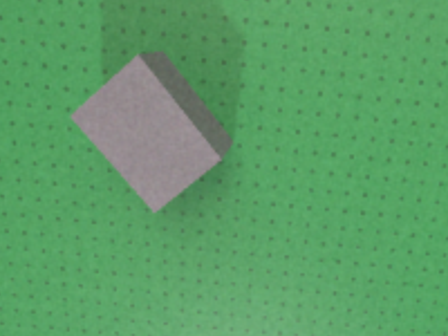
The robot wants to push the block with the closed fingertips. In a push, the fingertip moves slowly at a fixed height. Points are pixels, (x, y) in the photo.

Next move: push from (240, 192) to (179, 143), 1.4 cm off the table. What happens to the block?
It slides along with almost no turn.
